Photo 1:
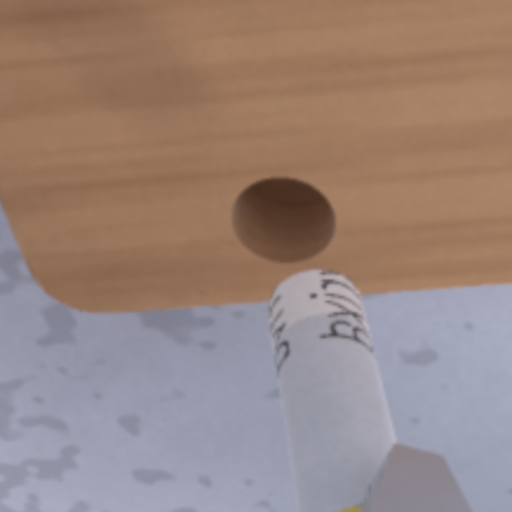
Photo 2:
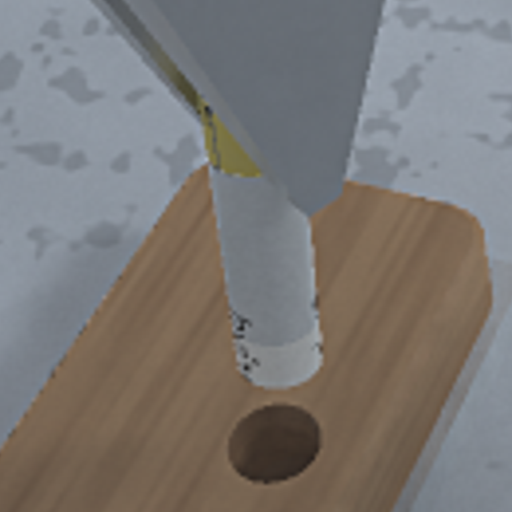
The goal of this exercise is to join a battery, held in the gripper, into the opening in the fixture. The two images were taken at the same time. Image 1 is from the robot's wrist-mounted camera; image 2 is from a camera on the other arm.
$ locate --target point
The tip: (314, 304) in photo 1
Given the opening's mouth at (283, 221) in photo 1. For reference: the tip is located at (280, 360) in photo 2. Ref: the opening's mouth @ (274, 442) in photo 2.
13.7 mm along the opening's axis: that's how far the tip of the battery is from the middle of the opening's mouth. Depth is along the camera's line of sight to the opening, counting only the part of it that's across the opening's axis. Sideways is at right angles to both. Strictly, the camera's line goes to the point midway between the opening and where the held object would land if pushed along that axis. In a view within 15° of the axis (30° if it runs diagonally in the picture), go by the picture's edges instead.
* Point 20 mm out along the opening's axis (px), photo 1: (269, 331)
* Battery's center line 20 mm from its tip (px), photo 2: (265, 238)
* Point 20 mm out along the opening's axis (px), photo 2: (239, 352)
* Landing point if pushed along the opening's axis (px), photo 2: (301, 421)
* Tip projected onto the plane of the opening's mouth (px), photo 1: (320, 232)

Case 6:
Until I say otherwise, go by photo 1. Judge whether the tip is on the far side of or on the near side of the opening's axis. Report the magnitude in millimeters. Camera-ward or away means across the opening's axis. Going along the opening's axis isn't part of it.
Far side, 0.9 mm

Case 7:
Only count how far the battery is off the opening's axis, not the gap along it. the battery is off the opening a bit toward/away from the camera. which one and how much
away, 0.9 mm

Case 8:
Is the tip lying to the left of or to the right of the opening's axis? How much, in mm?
Right, 4.5 mm

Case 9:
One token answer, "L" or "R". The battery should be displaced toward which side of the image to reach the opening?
L

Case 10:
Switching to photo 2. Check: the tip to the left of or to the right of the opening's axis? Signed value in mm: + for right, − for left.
4.2

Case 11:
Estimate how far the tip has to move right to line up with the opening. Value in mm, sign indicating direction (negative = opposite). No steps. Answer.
-4.2
